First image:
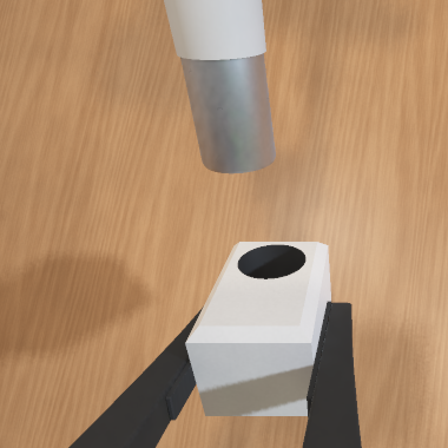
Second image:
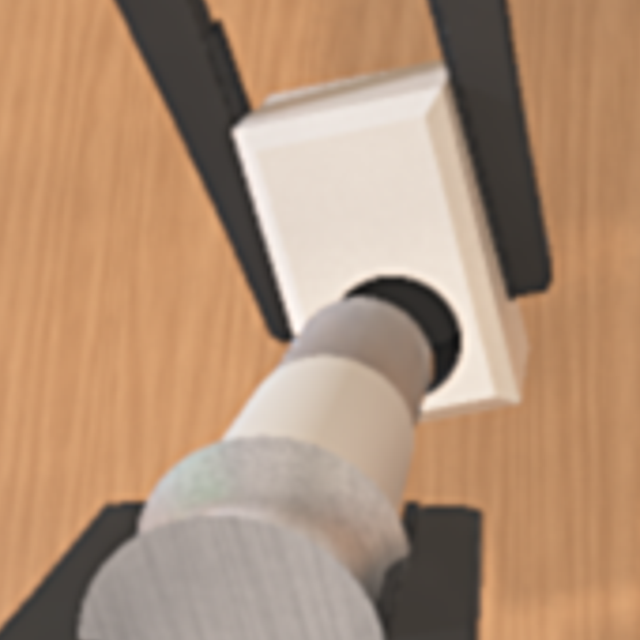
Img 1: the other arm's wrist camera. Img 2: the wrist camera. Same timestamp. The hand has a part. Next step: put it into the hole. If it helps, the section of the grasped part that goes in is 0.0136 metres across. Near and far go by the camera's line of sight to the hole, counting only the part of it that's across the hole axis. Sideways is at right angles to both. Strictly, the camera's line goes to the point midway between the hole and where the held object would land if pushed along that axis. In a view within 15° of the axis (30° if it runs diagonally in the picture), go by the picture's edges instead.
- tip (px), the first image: [240, 160]
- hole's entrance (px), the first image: [272, 260]
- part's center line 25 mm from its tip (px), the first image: [215, 10]
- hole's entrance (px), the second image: [395, 339]
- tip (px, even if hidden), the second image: [363, 362]
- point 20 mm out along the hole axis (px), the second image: [370, 404]
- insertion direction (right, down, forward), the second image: [0.01, -0.40, 0.92]
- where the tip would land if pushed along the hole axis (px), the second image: [397, 282]
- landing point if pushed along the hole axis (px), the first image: [258, 276]
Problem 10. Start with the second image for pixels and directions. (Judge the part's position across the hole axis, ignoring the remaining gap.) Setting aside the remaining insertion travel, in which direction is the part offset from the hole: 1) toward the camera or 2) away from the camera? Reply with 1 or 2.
1
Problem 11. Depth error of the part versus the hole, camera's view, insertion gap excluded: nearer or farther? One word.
nearer
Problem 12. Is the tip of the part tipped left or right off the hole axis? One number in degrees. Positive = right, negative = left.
0
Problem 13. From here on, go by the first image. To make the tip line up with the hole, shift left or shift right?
right
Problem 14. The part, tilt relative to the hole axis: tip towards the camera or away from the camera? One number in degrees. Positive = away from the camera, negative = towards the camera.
1
